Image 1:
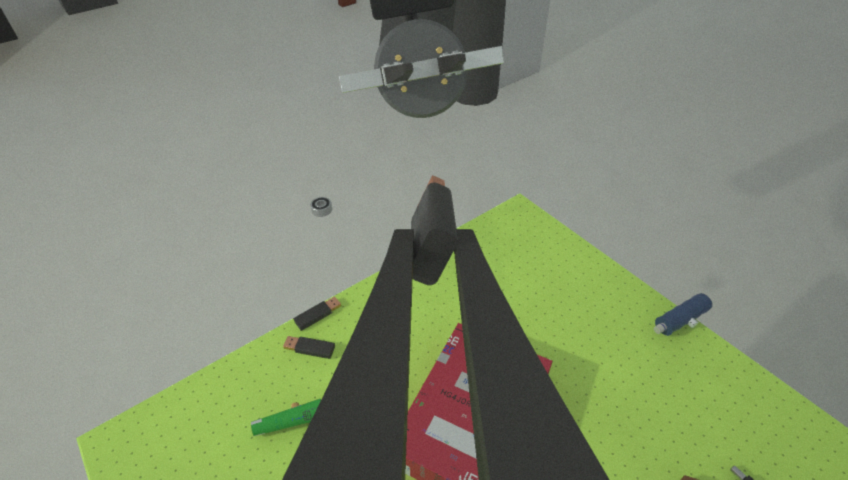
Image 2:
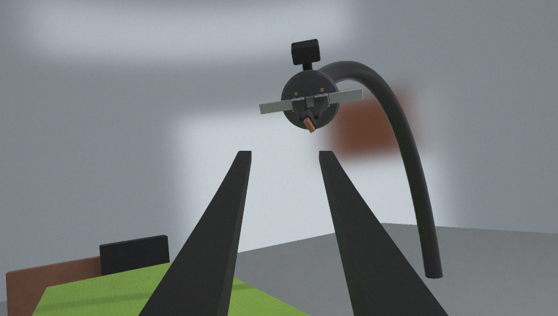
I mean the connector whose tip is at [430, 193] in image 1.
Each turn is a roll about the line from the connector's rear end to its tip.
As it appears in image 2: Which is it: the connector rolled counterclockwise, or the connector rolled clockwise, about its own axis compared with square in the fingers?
Counterclockwise

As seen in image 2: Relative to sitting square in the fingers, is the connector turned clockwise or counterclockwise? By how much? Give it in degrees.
Counterclockwise, 24 degrees
